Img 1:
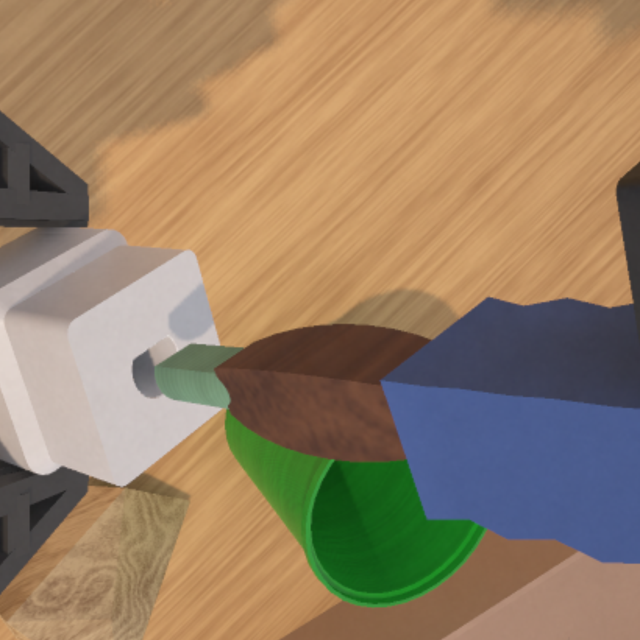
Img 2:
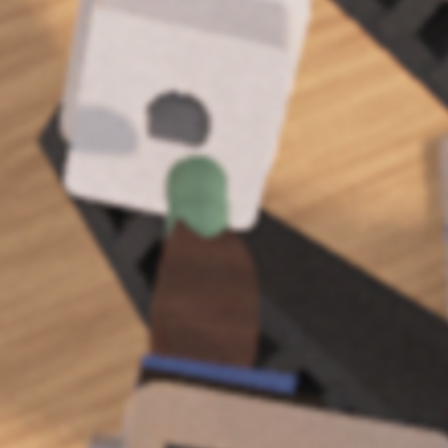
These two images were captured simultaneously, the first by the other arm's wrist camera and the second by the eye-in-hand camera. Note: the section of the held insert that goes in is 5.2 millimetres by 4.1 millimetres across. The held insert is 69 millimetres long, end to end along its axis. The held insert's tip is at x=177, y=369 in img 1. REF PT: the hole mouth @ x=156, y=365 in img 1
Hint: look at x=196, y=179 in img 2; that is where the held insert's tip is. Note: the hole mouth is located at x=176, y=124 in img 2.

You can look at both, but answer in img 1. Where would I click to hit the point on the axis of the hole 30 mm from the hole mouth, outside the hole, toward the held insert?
x=463, y=429

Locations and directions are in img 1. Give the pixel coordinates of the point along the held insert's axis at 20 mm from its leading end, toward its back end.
x=357, y=391

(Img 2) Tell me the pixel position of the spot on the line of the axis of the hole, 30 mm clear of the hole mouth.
x=155, y=312

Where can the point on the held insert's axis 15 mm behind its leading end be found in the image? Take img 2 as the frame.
x=201, y=296

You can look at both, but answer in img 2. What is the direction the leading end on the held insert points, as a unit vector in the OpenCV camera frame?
[-0.05, -0.77, 0.63]

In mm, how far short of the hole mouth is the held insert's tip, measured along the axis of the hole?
5.5 mm

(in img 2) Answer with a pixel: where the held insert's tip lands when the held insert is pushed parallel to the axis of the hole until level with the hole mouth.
x=199, y=148

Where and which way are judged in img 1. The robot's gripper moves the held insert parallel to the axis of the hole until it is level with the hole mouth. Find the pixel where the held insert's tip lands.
x=133, y=360

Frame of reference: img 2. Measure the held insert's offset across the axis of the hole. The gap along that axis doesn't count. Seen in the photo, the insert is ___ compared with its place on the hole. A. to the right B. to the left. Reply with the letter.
A

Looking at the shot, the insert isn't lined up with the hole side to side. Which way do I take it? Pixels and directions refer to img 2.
Left

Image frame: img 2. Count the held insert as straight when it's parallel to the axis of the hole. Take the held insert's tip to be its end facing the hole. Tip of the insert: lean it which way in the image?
Right

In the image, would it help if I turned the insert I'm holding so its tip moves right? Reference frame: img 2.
Yes

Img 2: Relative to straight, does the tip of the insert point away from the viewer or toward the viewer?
toward

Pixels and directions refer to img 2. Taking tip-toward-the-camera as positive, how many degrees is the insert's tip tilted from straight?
8 degrees

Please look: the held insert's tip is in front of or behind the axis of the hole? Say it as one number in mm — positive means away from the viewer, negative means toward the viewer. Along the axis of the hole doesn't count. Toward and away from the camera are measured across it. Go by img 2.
2.0

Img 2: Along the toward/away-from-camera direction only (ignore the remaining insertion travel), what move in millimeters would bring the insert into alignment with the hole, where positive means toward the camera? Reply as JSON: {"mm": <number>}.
{"mm": 2.0}

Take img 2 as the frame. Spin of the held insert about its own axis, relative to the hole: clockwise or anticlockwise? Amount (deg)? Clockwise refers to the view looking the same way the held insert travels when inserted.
0 degrees

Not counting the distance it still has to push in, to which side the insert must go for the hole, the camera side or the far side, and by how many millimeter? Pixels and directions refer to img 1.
To the far side, 2.9 mm.

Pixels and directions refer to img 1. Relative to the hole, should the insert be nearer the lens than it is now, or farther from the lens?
Farther
